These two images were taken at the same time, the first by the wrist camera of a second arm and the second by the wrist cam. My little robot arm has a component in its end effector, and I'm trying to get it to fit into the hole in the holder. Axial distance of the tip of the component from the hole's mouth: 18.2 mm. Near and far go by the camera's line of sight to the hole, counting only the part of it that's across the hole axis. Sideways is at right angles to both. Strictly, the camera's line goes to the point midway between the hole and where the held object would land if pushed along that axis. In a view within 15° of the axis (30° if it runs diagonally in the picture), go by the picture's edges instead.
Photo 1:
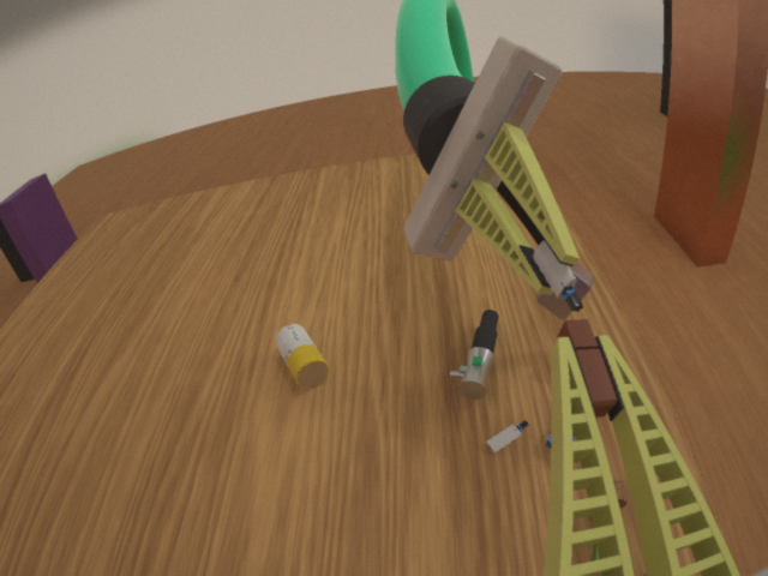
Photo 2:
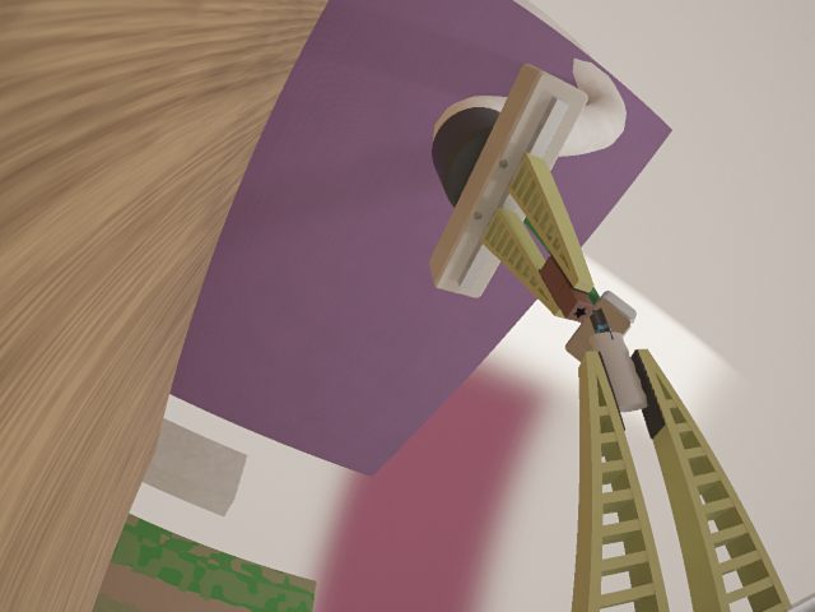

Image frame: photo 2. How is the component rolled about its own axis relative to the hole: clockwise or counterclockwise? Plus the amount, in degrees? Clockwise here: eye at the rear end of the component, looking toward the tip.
Unclear from this view: probably between 10° counterclockwise and 42° counterclockwise. I'd look again from closer, or from another side.
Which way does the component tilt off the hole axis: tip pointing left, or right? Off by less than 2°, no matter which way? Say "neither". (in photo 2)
right
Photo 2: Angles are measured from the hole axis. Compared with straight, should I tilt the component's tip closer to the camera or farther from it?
Farther from the camera.
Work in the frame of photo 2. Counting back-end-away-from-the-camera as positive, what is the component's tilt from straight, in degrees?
3 degrees
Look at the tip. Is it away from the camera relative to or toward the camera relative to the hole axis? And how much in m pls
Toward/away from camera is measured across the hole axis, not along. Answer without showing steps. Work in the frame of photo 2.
toward, 0.0156 m
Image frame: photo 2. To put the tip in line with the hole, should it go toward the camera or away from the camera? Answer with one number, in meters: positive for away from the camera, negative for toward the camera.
0.0156
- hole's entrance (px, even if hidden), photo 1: [572, 327]
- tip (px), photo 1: [578, 308]
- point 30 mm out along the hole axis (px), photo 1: [549, 268]
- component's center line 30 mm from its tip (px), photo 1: [548, 259]
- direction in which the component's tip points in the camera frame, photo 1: [0.15, 0.68, -0.72]
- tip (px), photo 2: [596, 313]
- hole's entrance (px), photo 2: [580, 312]
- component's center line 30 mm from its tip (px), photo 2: [623, 386]
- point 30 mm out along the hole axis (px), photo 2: [610, 367]
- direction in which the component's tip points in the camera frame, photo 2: [-0.01, -0.71, 0.70]
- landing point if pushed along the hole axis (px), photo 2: [576, 281]
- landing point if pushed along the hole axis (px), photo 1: [592, 344]
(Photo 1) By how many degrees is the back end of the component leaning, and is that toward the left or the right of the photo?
8°, toward the left.
